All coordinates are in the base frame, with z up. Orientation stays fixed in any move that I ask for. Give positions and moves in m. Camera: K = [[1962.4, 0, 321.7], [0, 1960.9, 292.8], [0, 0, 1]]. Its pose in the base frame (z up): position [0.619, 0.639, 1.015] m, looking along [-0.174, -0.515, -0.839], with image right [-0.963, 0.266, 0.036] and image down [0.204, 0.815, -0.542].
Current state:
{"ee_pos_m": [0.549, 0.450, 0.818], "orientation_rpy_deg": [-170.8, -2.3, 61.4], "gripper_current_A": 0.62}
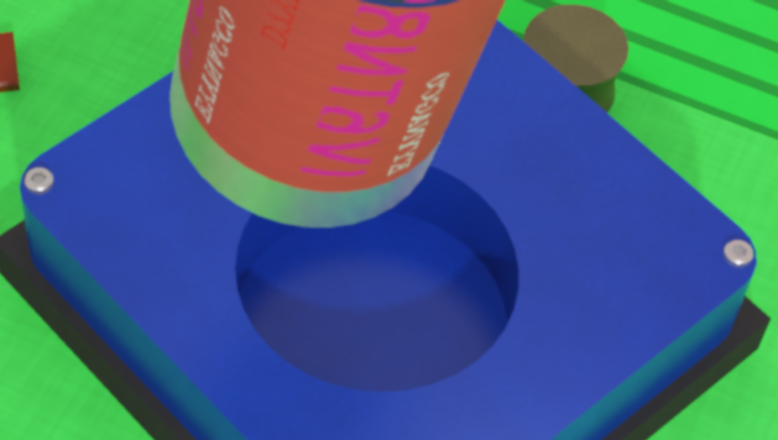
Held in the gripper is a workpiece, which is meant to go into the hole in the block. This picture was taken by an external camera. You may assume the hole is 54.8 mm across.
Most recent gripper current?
0.62 A
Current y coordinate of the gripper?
0.450 m
